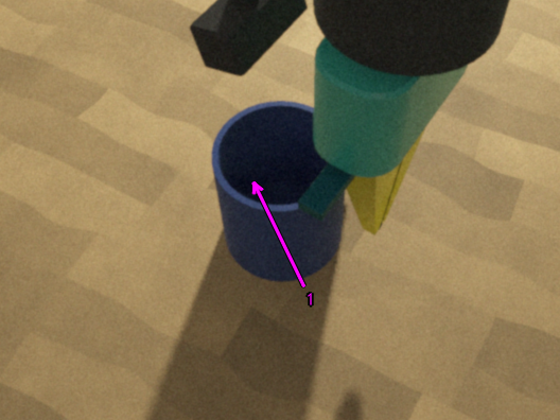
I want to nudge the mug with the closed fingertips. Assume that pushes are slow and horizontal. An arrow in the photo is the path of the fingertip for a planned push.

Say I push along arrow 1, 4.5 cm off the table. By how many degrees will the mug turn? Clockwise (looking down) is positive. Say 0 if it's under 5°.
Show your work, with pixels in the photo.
The push goes from (303, 285) to (254, 183).
In the photo, it goes mostly up.
The center of mass is at (289, 192). Projected to the push's height, it's at (288, 181).
The push's line passes left of the center of mass.
Pushing up, left of the center of mass, turns it clockwise.
Answer: 31
